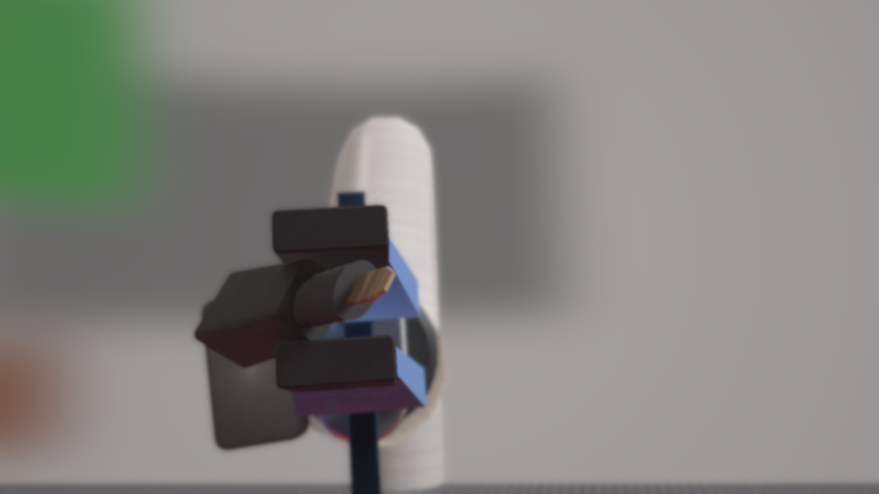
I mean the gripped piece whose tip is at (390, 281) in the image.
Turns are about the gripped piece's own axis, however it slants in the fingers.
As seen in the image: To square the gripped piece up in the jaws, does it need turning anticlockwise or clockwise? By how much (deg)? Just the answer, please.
Anticlockwise, 31°

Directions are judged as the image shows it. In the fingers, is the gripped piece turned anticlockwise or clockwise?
Clockwise
